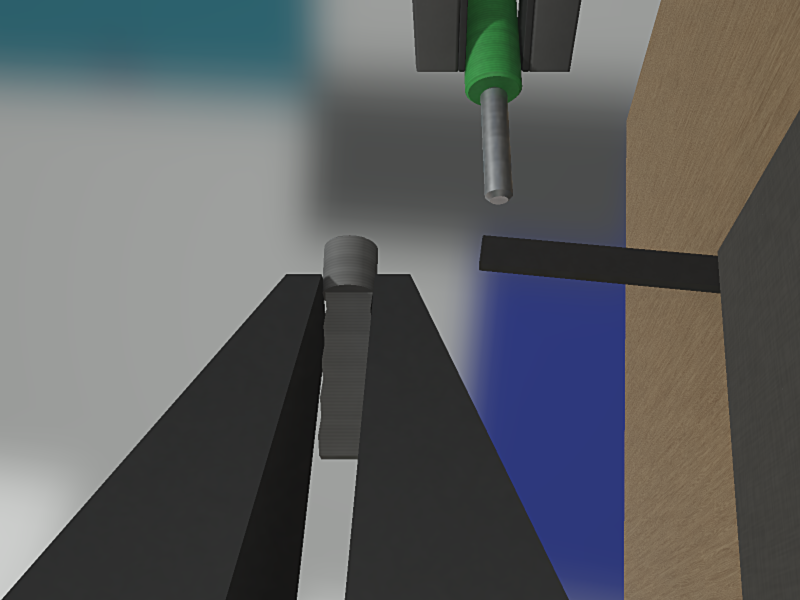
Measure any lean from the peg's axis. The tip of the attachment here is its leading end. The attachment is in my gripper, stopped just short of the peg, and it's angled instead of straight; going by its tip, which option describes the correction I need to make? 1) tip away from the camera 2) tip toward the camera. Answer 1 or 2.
2
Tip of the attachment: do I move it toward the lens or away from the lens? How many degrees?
Toward the lens, 6°
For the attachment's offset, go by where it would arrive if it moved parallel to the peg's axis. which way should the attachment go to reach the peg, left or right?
right
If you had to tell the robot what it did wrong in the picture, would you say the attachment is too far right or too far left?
I'd say it's too far left.
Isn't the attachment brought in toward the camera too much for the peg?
No
